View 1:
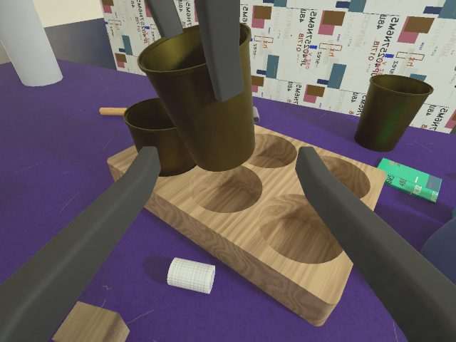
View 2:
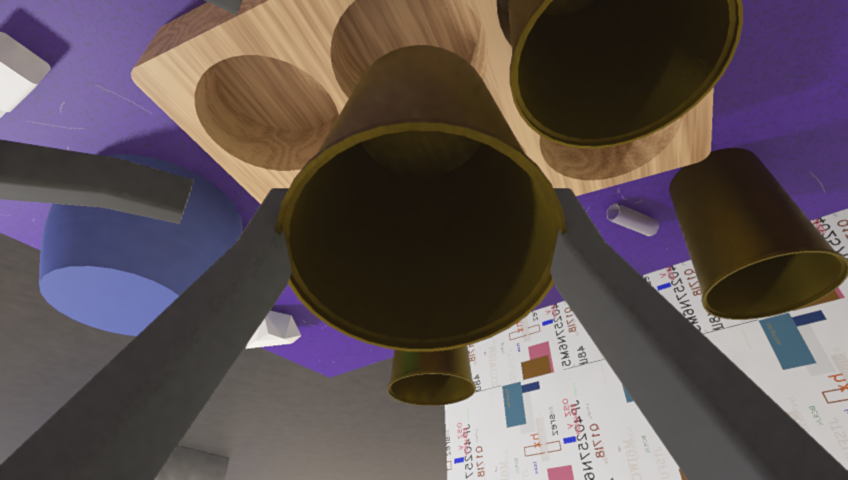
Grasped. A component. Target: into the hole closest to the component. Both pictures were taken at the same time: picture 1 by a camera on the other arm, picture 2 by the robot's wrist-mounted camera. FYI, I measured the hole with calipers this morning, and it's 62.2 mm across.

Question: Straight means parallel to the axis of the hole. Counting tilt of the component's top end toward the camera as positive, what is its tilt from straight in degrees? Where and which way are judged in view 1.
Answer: 7.6°
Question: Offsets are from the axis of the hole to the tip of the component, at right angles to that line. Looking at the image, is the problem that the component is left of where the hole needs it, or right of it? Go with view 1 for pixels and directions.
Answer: It's left of it.
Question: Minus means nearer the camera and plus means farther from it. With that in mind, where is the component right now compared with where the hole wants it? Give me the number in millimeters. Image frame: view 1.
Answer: +3.7 mm
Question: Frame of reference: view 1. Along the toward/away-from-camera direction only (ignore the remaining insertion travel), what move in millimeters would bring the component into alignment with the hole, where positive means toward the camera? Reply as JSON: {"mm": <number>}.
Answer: {"mm": 3.7}
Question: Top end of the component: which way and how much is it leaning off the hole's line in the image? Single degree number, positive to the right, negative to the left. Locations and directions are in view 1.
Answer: -12.6°
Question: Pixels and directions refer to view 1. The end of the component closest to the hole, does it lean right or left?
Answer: It leans right.
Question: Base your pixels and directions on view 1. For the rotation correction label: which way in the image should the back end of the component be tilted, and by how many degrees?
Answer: Right, 12.6°
